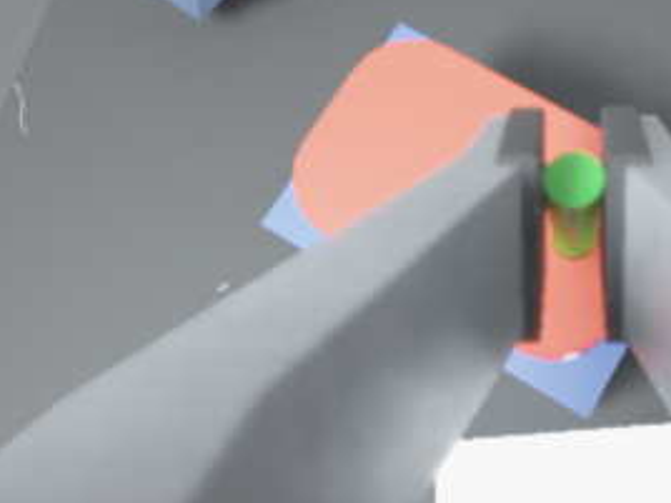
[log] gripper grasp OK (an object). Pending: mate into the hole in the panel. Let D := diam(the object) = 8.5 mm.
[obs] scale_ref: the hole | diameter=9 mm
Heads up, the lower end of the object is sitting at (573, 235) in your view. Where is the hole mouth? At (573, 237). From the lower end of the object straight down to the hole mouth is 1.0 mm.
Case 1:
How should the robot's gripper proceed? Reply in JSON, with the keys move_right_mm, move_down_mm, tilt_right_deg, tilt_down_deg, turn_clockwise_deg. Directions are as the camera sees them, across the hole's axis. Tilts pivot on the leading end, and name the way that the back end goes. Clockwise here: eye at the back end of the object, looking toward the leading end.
{"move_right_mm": 0.1, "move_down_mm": 0.0, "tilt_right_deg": 0, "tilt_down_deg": 0, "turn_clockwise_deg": 0}
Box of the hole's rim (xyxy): [550, 214, 597, 260]
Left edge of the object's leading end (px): (551, 235)
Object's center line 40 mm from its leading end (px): (573, 181)
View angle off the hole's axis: 11.1°
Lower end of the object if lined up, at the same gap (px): (573, 236)
